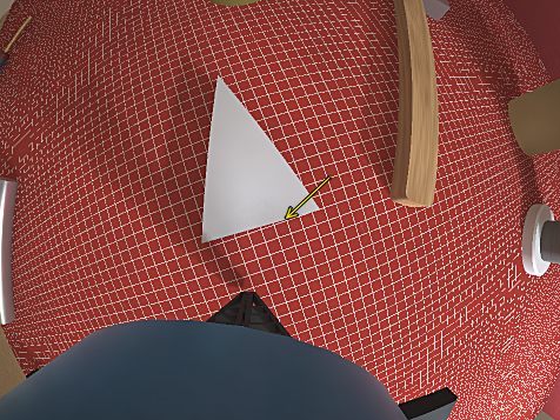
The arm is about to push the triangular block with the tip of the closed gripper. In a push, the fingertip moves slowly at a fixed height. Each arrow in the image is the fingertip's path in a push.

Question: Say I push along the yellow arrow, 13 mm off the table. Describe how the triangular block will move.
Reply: It slides, and turns clockwise by about 25° (seen from above).
